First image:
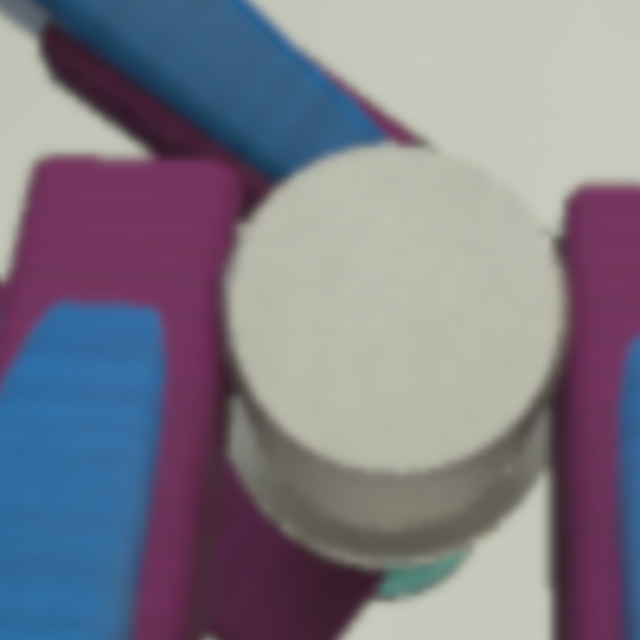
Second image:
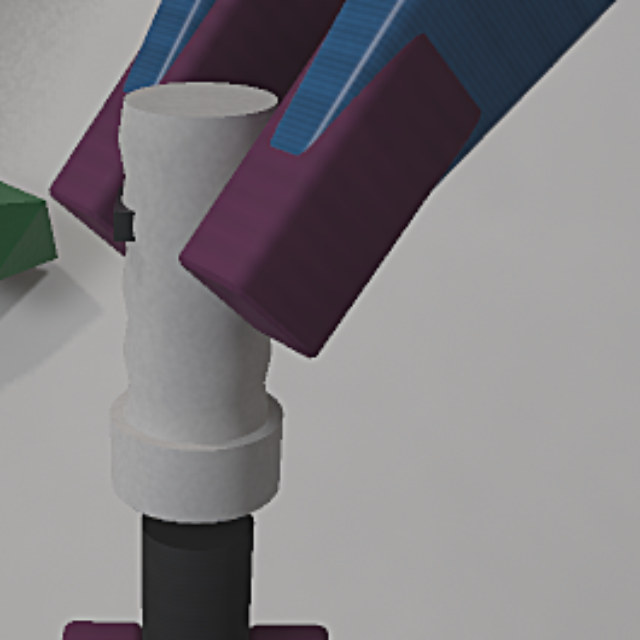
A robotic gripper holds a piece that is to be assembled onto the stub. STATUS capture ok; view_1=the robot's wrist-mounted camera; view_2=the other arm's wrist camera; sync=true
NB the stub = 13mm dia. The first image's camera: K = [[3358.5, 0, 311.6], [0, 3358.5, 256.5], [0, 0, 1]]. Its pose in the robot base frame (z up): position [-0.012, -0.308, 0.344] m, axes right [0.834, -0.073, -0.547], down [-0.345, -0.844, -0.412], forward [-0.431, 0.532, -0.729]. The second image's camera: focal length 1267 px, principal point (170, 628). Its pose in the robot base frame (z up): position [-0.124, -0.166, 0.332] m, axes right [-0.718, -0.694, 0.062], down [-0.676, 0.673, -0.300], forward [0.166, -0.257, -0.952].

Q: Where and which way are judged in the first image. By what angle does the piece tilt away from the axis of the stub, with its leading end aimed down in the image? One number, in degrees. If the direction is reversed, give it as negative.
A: 0.1

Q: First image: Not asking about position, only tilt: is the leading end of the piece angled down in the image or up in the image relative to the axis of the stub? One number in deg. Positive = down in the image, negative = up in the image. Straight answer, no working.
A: 0.1

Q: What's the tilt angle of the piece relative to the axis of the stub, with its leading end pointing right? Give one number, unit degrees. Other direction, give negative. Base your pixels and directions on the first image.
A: 0.0

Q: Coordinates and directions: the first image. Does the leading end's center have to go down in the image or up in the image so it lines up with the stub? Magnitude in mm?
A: down, 0.3 mm
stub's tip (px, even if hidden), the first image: (389, 413)
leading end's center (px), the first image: (390, 398)
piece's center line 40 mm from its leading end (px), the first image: (394, 309)
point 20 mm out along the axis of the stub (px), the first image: (391, 377)
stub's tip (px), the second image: (197, 521)
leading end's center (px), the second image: (195, 482)
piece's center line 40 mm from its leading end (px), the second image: (200, 105)
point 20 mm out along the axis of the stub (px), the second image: (200, 355)
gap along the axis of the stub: 5.0 mm
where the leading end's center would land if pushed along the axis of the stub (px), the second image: (194, 521)
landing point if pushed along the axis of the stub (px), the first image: (389, 407)
